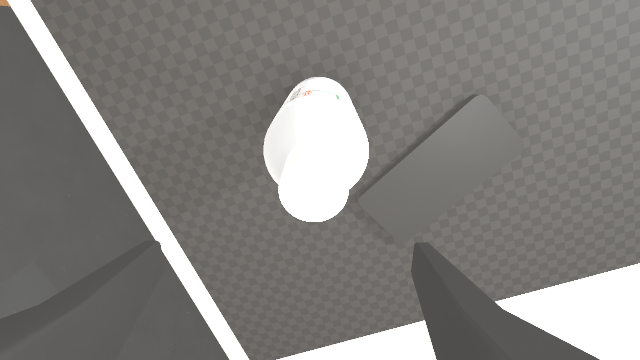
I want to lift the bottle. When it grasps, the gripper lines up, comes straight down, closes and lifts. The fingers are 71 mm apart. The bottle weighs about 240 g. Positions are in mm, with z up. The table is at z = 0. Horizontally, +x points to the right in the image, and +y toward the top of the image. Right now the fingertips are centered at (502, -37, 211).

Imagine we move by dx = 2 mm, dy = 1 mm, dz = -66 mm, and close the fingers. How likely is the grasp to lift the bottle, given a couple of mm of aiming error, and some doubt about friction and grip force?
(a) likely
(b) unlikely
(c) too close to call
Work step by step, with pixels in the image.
Open fingertips: (228, 170) and (381, 171)
Their height above the table: 145 mm
Way in: clear.
The fingers overlap it by 23 mm from their tips.
Width at the pads: 28 mm
Once gripped, the pads press on it head-on.
Weight: about 240 g
Center of mass: (317, 131), 0 mm horizontally from the middle of where it's gripped
The pads can hold that.
Answer: a

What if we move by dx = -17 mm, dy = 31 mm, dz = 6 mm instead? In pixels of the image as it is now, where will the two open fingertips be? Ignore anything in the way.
(55, 158) and (357, 159)

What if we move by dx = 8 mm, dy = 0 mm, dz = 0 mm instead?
(189, 255) and (439, 257)

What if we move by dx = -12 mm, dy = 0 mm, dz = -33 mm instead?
(168, 204) and (358, 205)

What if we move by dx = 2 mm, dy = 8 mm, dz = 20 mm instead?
(125, 275) and (445, 278)
